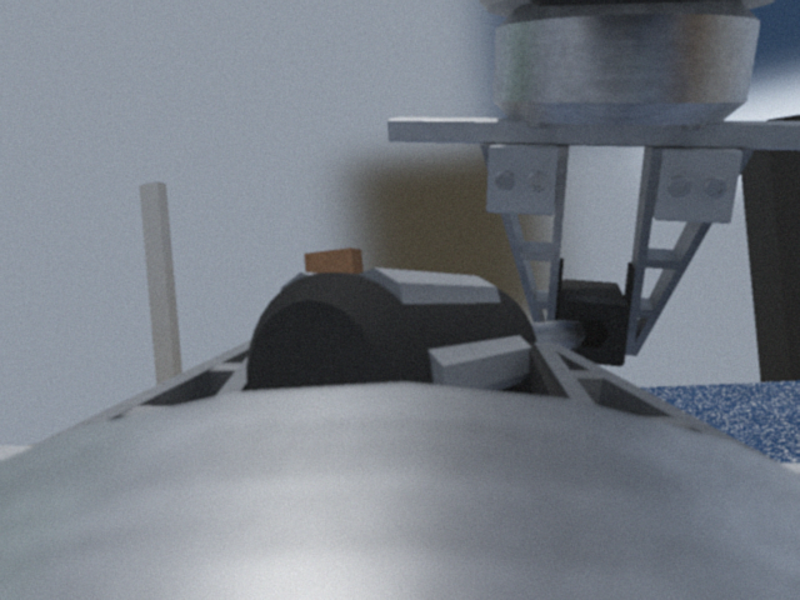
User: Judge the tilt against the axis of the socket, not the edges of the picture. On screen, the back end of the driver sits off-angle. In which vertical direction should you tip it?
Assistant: Down
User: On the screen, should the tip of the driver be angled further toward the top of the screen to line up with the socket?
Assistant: Yes
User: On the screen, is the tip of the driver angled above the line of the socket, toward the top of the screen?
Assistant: No
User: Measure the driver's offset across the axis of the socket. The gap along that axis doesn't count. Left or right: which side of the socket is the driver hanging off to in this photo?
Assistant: left
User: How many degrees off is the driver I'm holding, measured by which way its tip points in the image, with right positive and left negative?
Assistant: 15°
